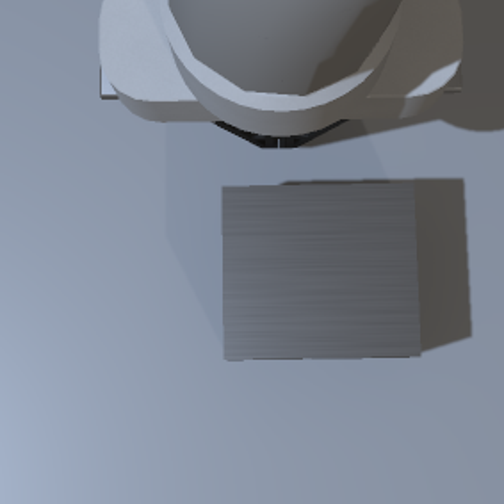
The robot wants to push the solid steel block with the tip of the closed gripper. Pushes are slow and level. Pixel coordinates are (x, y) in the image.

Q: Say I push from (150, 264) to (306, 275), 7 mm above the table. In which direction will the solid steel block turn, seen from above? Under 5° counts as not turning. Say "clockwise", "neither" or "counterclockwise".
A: neither
